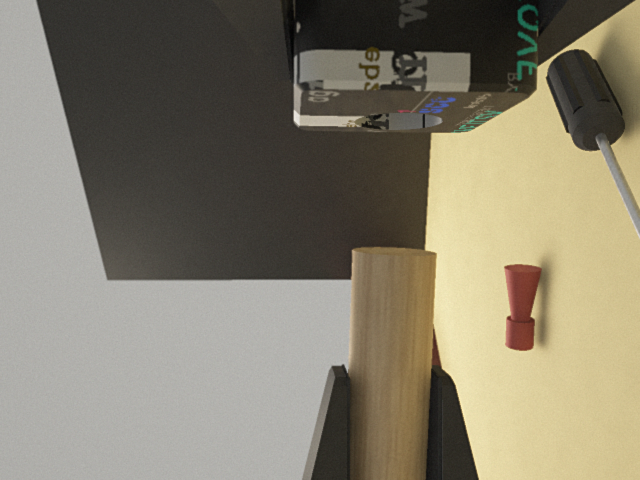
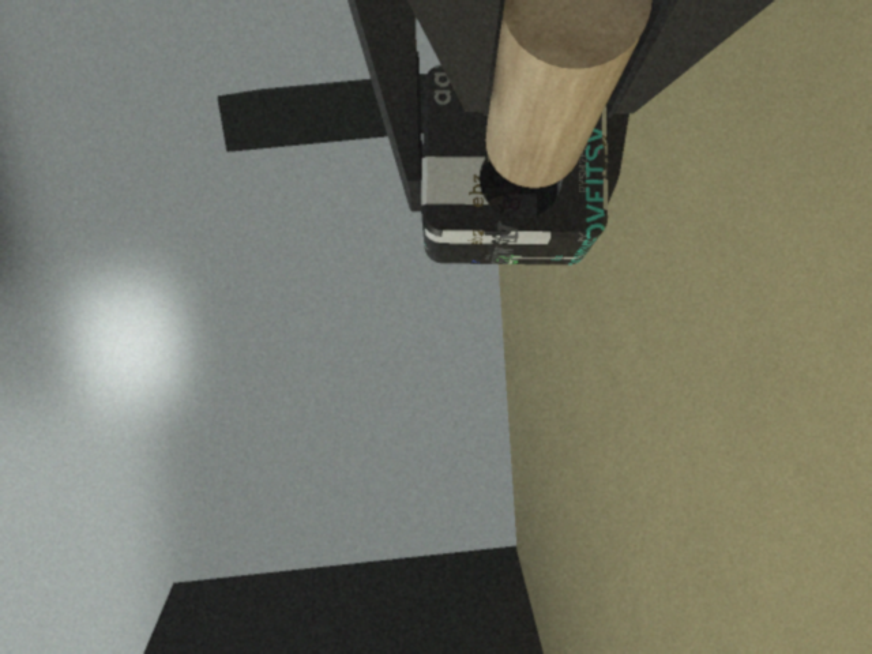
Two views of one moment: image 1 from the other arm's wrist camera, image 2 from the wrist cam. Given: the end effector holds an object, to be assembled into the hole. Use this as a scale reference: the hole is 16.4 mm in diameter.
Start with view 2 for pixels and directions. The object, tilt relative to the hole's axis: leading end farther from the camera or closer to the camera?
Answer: Farther
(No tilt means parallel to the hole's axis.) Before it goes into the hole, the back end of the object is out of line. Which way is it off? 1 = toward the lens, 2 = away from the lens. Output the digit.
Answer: 1
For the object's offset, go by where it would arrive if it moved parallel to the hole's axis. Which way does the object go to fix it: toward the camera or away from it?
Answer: Away from the camera, 1.9 mm.
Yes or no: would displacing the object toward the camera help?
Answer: No
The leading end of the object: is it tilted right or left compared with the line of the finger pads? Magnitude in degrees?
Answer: Right, 2°
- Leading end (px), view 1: [394, 251]
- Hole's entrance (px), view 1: [398, 122]
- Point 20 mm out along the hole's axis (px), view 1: [396, 228]
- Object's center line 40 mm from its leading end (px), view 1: [385, 453]
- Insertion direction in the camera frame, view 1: [0.01, -1.00, -0.01]
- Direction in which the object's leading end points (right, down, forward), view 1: [0.03, -1.00, -0.08]
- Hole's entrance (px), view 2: [520, 178]
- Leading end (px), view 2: [534, 140]
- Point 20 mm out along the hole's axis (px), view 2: [531, 139]
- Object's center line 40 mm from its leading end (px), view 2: [566, 27]
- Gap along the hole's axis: 24.3 mm
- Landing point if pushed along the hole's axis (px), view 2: [519, 188]
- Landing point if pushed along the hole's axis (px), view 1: [395, 123]
